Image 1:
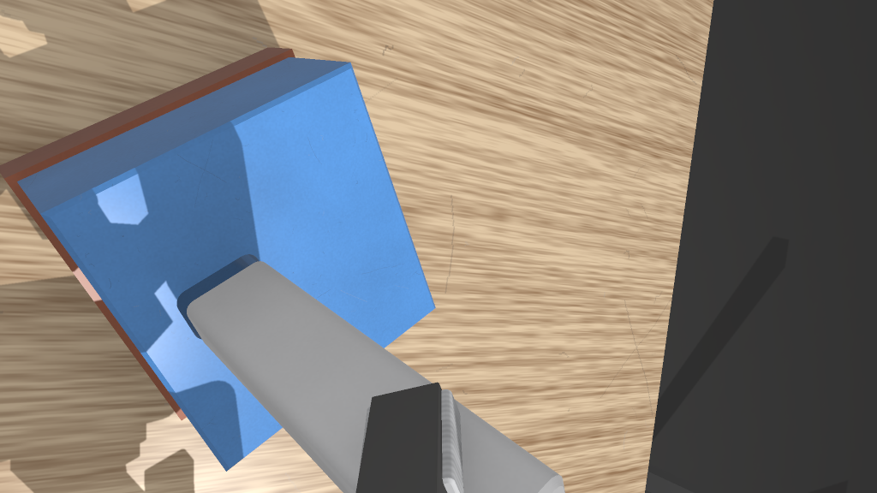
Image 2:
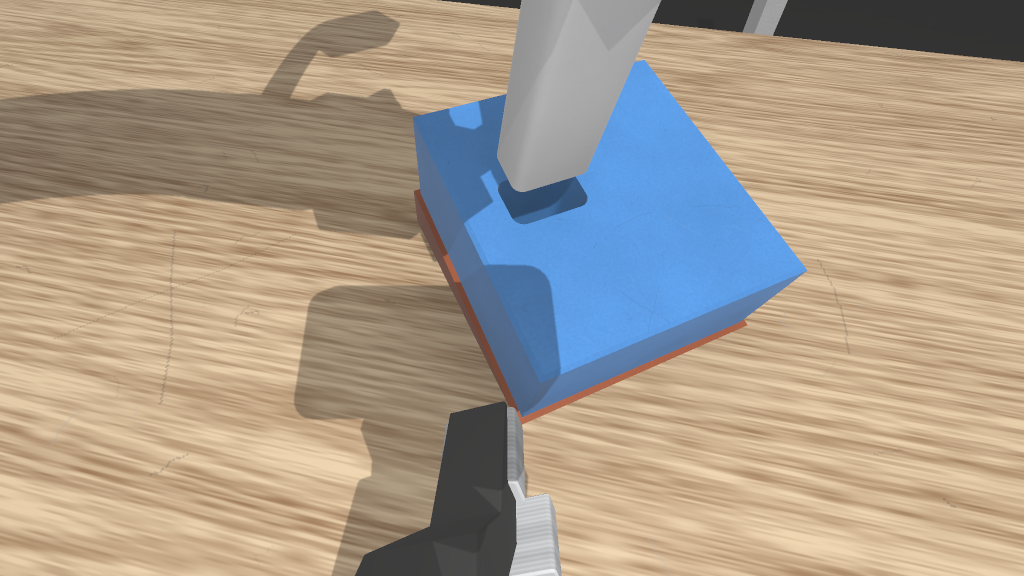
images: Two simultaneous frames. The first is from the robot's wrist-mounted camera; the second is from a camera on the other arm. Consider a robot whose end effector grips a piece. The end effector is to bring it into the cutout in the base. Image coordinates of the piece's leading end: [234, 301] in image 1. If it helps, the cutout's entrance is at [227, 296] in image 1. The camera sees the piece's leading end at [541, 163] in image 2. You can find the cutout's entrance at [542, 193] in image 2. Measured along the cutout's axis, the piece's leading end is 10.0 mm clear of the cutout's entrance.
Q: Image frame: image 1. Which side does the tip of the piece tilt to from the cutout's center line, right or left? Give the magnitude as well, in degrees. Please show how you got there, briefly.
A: Tip at [234, 301]
50 mm back along its center line: [339, 393]
If it were straight, that would be at [332, 383]
The difference has a component of 6.1 px right
At about 4.64 px/mm, that's 6.1 / 4.64 = 1.3 mm
Its rear end leans asin(1.3 / 50) = 1° that way, so its tip points left
Answer: 1° left
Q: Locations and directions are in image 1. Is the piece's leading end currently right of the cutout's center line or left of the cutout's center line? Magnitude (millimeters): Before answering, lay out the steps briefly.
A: Tip at [234, 301], cutout at [227, 296]
Gap along the axis ≈ 10.0 mm
Pushed straight in, it lands at [220, 289]
Its miss has a component of 5.9 px left
Scale that way ≈ 3.71 px/mm
Offset = 5.9 / 3.71 = 1.6 mm
Answer: 1.6 mm left
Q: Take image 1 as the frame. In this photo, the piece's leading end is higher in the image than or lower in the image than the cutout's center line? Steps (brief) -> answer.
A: Tip at [234, 301], cutout at [227, 296]
Gap along the axis ≈ 10.0 mm
Pushed straight in, it lands at [220, 289]
Its miss has a component of 8.4 px up in the image
Scale that way ≈ 3.35 px/mm
Offset = 8.4 / 3.35 = 2.5 mm
Answer: higher
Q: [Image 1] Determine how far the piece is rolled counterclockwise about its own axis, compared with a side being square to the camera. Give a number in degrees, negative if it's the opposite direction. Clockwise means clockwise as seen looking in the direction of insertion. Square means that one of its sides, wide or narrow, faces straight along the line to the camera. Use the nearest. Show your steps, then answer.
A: Across its tip, its midline runs from [198, 325] to [269, 279]
Square to the camera, that would run from [204, 332] to [263, 272]
So it's rolled about 16° clockwise
Answer: -16
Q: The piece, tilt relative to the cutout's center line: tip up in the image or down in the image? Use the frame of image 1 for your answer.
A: up
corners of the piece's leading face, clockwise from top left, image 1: [186, 306], [259, 261], [277, 297], [209, 343]
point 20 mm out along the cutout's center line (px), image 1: [257, 322]
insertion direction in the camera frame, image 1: [-0.64, -0.26, 0.72]
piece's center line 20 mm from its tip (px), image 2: [557, 111]
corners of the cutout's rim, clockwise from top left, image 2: [493, 183], [566, 162], [591, 202], [516, 227]
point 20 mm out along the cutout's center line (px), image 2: [554, 145]
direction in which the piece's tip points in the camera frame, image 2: [-0.12, 0.38, 0.92]
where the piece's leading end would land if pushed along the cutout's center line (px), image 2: [536, 186]
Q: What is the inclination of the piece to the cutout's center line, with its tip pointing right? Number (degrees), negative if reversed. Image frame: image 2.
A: -2
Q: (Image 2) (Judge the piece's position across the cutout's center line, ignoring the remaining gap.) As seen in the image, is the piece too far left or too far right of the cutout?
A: Too far left
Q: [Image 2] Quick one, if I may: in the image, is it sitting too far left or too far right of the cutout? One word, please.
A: left
